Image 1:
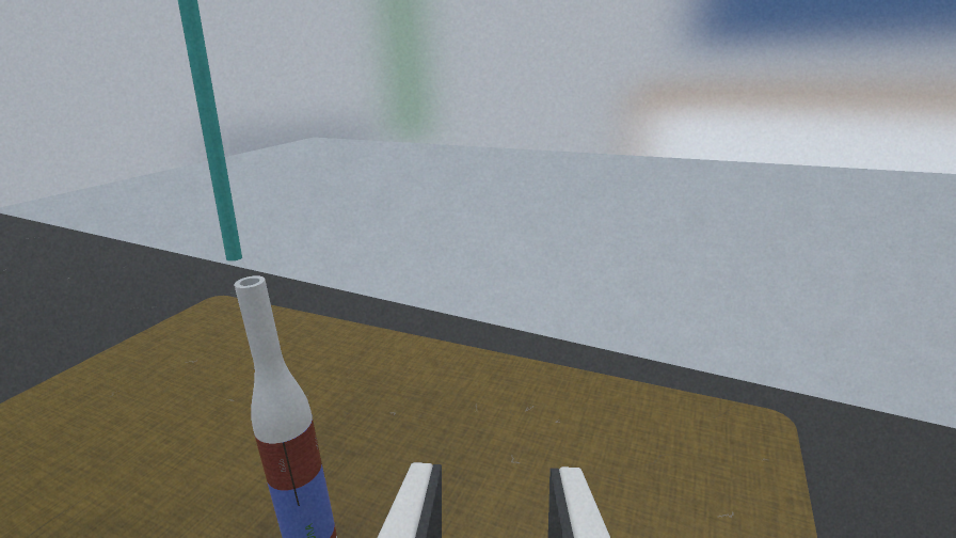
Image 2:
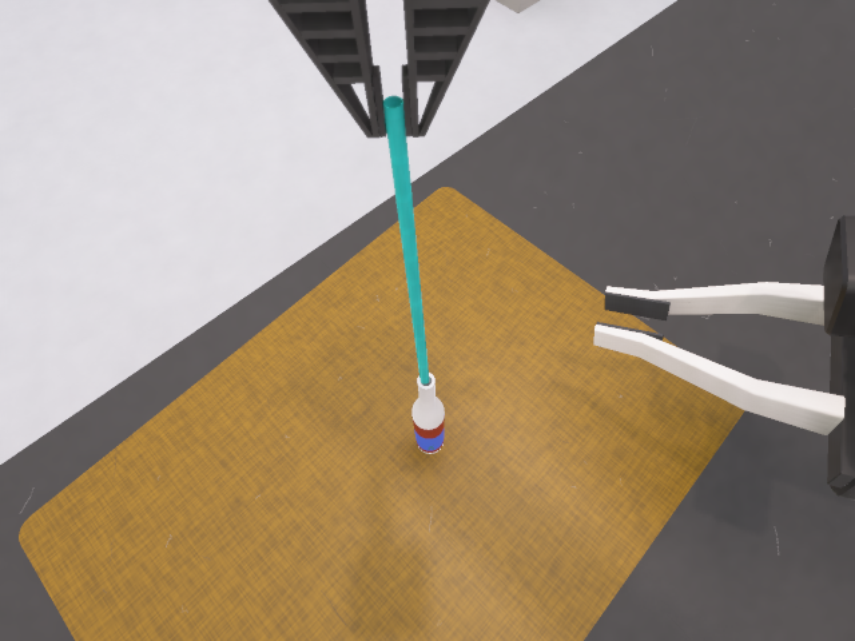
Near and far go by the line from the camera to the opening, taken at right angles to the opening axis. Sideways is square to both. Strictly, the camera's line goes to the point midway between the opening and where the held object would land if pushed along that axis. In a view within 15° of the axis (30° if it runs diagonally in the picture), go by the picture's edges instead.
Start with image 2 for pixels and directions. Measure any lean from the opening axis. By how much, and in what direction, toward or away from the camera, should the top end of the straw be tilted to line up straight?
3° toward the camera
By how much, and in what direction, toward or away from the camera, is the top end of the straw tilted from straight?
3° away from the camera
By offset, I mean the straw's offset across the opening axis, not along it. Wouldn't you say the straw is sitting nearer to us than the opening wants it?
Yes
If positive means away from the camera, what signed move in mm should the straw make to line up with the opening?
+3.0 mm
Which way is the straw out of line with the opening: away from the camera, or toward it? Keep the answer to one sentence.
It is out of line toward the camera.
